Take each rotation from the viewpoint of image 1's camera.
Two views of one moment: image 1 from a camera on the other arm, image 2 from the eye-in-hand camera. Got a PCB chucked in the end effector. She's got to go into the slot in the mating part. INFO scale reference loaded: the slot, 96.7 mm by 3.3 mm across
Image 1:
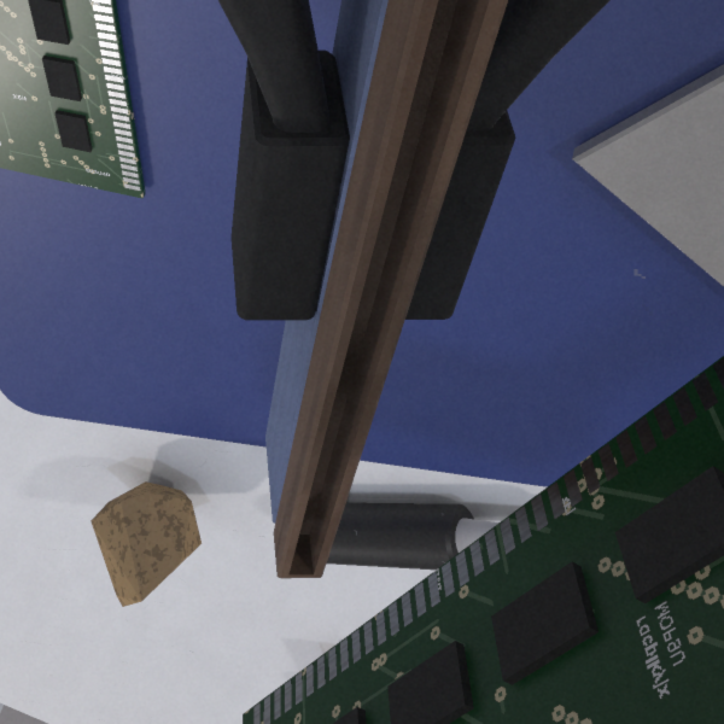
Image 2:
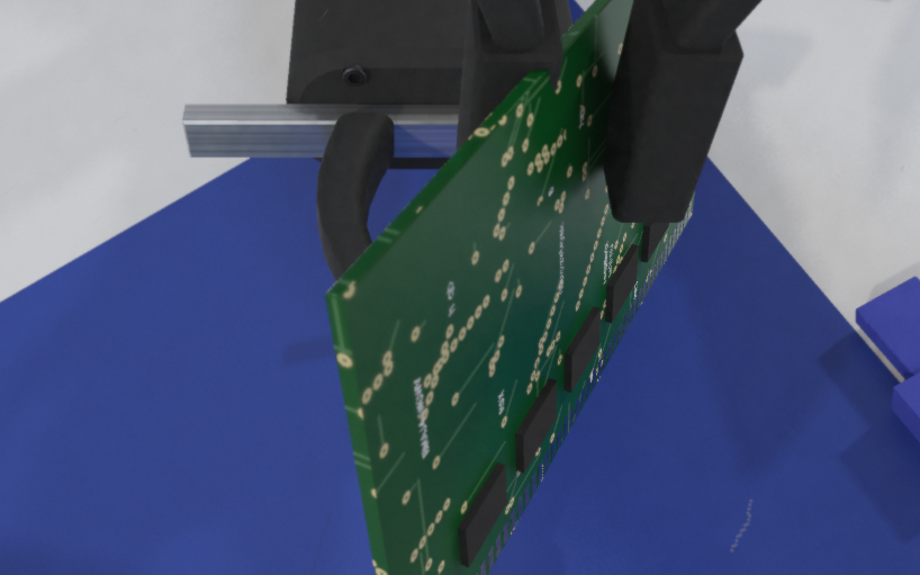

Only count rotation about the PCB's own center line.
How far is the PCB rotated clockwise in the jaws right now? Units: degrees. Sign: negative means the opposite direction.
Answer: 31.1
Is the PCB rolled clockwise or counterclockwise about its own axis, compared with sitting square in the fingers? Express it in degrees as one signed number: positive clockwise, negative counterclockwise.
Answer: 31.1
